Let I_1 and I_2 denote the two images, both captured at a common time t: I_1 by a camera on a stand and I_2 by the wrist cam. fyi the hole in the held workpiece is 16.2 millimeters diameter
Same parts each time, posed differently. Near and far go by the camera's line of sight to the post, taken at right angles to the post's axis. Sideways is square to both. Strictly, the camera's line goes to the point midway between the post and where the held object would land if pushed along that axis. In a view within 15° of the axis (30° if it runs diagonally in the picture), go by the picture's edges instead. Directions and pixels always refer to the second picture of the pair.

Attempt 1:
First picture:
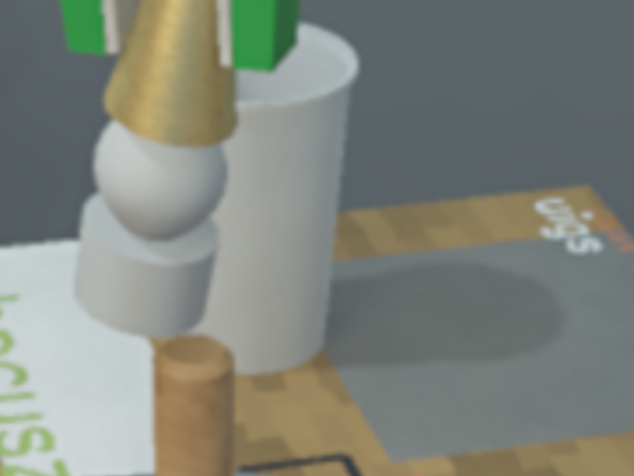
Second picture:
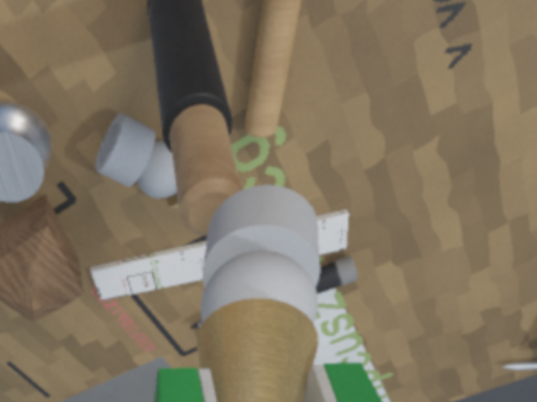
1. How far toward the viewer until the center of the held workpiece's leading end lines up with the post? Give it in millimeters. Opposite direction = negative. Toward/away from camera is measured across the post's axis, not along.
3.8
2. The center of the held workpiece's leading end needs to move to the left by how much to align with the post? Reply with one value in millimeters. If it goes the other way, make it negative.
9.5
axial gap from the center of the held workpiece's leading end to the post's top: 7.4 mm

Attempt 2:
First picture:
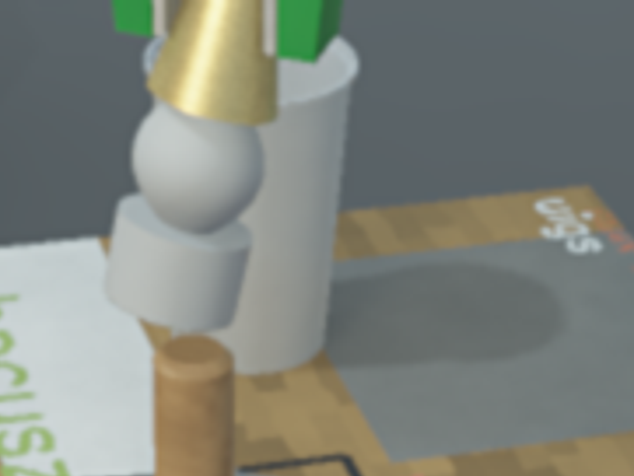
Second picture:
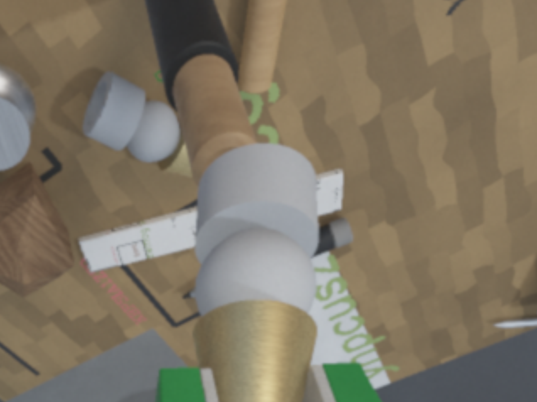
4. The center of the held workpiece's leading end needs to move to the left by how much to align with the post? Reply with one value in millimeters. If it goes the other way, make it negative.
4.2
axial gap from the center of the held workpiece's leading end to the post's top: 8.3 mm

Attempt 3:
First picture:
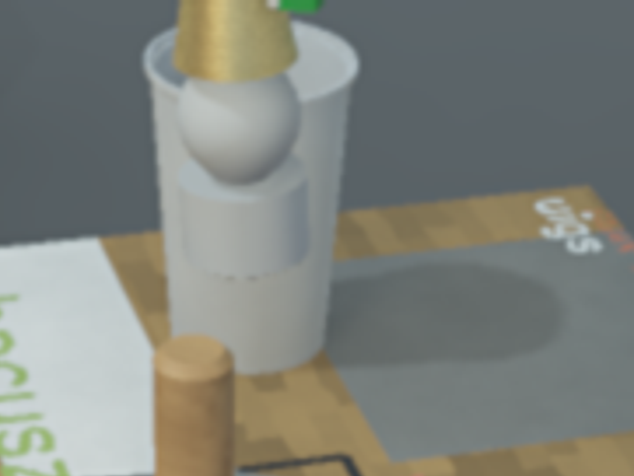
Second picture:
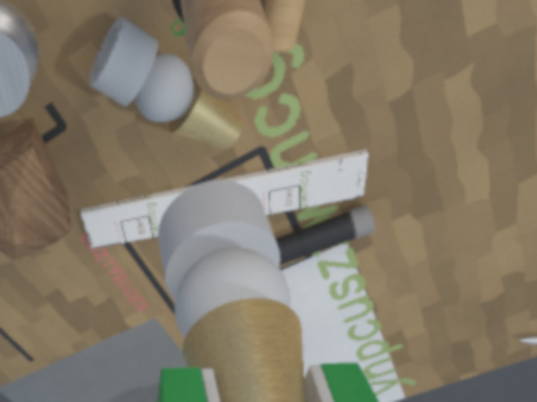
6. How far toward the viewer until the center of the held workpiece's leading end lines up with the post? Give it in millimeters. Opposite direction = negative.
31.1
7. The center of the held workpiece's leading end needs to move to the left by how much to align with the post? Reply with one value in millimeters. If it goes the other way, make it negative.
-10.6
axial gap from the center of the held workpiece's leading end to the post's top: 3.3 mm

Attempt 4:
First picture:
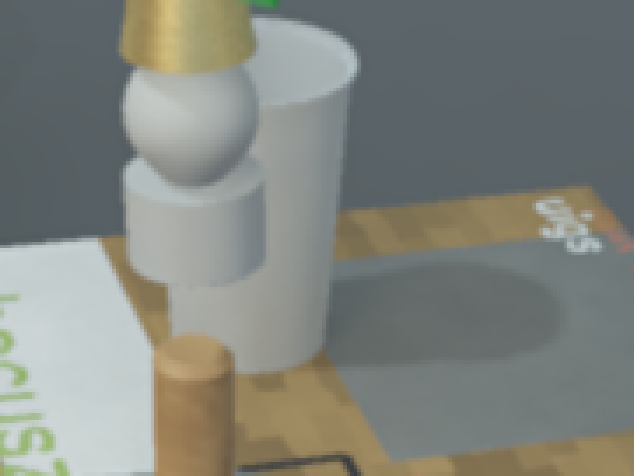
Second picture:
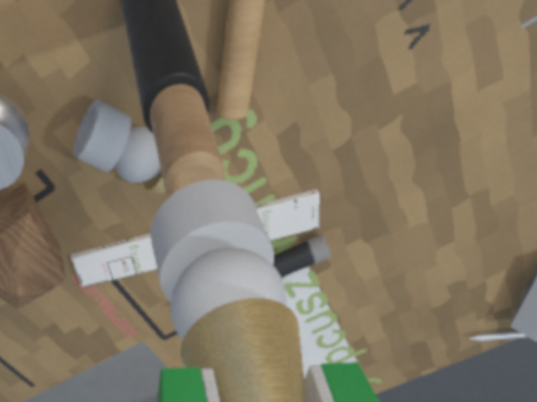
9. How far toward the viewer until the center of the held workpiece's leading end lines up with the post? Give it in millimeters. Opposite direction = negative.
-1.4
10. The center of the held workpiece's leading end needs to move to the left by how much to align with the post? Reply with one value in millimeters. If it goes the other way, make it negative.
-0.9
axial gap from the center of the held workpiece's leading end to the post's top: 18.1 mm

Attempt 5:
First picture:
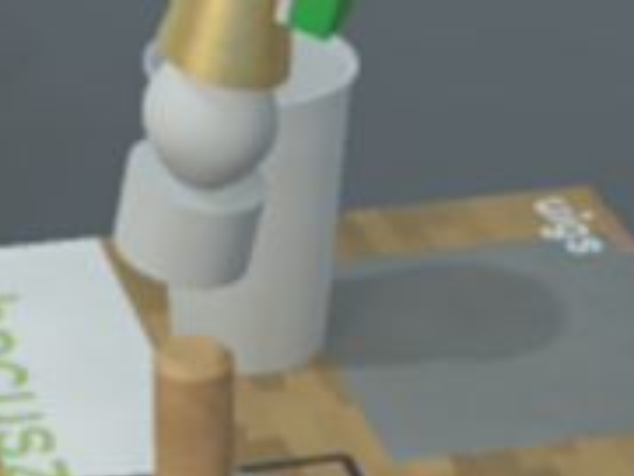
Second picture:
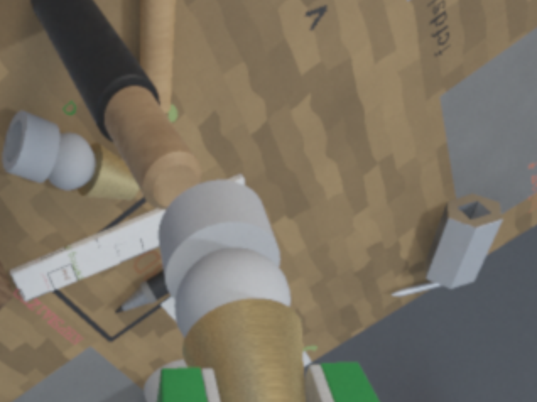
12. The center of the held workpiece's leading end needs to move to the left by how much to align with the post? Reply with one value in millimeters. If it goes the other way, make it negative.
1.7
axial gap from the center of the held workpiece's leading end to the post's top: 18.1 mm

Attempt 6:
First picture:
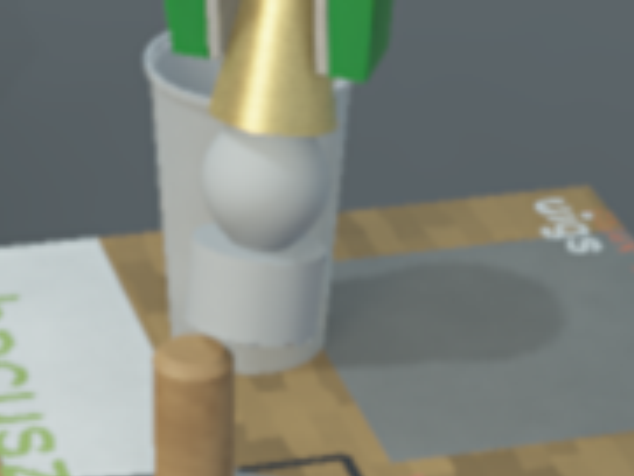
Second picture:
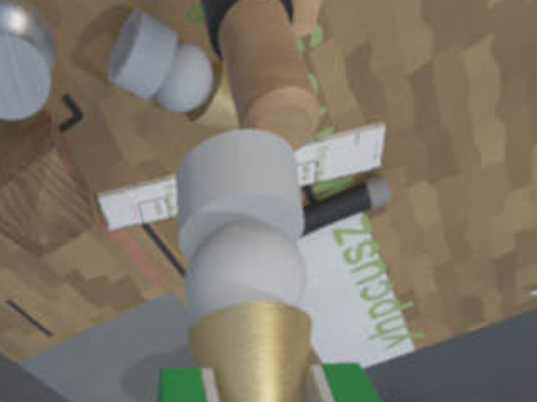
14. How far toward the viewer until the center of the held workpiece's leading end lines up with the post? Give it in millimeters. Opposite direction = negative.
3.5
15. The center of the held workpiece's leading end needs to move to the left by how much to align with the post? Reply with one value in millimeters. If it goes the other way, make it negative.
-10.6
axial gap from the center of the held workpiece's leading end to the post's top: 2.5 mm
